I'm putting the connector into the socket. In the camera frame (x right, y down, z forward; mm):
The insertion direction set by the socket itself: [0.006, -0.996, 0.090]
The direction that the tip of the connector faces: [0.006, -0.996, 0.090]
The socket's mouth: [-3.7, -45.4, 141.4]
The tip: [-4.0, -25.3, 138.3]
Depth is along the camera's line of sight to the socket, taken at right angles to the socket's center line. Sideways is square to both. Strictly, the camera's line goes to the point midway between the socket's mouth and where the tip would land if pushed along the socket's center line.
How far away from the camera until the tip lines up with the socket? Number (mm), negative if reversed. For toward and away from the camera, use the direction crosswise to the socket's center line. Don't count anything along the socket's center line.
1
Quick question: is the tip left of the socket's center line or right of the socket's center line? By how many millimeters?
0 mm
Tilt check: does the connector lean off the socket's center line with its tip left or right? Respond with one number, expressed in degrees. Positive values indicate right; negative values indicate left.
0
